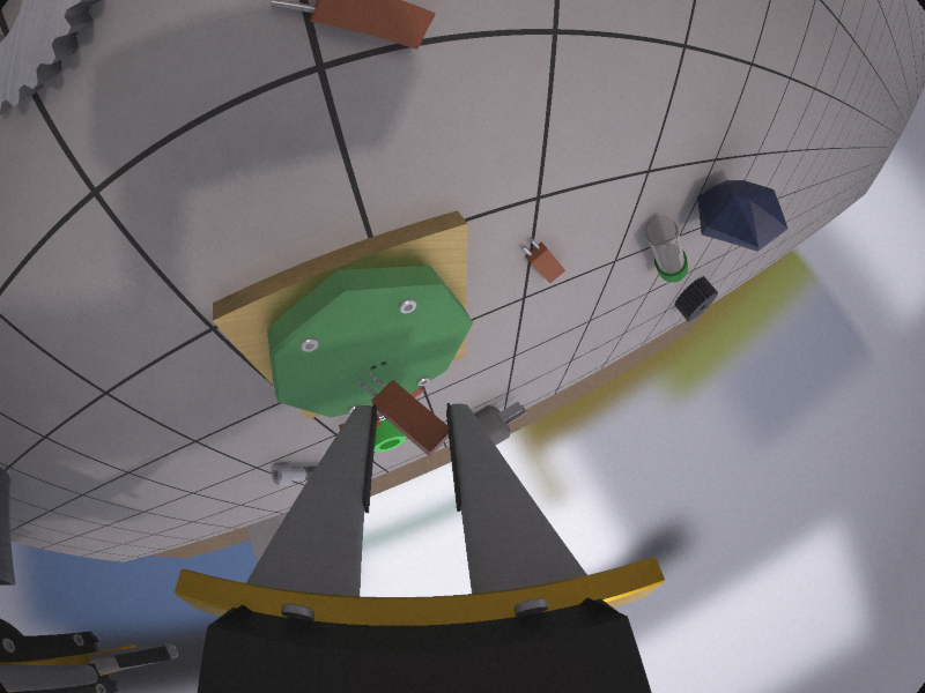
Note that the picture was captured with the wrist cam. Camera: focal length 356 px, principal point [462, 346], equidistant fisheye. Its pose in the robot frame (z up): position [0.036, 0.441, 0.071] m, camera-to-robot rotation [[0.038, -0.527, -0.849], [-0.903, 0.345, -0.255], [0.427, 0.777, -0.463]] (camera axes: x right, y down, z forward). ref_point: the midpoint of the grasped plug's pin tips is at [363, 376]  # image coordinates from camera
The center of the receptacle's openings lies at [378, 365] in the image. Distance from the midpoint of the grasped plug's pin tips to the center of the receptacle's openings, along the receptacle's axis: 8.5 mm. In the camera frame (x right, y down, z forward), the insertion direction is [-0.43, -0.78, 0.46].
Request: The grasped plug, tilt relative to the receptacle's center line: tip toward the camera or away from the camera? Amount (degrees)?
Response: toward, 1°
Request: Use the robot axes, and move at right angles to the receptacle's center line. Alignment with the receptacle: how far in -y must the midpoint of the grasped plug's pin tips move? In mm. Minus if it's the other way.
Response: 5.0
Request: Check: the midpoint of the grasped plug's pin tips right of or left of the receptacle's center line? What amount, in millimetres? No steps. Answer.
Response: left, 5.1 mm
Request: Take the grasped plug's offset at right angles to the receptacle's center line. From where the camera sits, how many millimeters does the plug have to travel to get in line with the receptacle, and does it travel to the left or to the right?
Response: 5.1 mm, to the right
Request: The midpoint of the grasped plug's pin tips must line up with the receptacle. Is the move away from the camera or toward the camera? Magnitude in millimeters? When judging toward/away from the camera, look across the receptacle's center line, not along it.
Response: away, 12.2 mm
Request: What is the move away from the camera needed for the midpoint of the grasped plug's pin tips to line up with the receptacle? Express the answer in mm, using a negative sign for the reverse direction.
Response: 12.2
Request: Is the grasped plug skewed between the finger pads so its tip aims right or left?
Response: left
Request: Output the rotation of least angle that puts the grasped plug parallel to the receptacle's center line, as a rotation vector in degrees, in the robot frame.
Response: [-25, 1, 0]
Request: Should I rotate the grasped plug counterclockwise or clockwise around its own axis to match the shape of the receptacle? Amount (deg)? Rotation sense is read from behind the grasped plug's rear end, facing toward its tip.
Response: Hard to tell from this view: somewhere between 2° clockwise and 28° counterclockwise. I'd look again from closer, or from another side.
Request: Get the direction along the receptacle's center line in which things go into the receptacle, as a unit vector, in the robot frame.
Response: [0.00, 0.00, -1.00]
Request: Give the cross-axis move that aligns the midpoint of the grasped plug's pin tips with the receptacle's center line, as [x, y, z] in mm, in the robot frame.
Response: [-12.2, -5.0, 0.0]
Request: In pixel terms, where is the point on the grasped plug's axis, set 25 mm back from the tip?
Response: [433, 436]
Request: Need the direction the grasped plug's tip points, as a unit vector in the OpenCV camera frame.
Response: [-0.77, -0.57, 0.30]
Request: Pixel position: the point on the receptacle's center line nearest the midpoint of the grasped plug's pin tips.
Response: [387, 388]
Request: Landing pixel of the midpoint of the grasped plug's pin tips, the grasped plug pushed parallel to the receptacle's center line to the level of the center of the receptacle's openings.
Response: [355, 351]
